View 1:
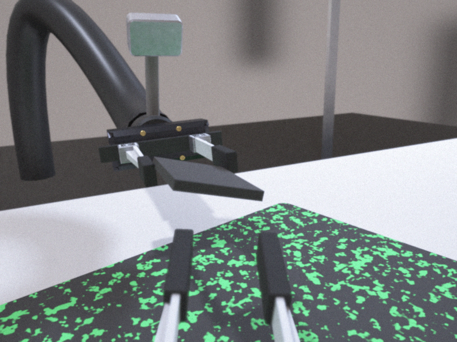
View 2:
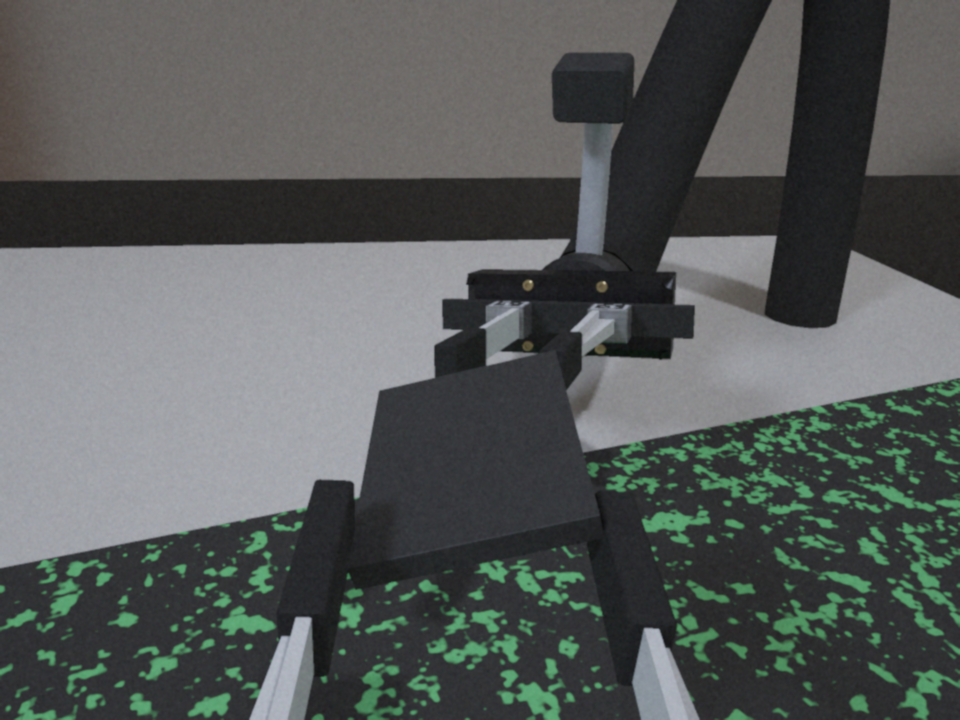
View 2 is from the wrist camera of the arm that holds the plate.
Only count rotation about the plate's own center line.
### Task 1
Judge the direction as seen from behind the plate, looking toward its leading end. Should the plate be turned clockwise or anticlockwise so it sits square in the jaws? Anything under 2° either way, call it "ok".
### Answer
Clockwise
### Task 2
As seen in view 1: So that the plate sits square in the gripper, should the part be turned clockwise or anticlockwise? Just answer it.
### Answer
Anticlockwise
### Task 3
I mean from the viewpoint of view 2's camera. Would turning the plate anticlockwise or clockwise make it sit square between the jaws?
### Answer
Clockwise
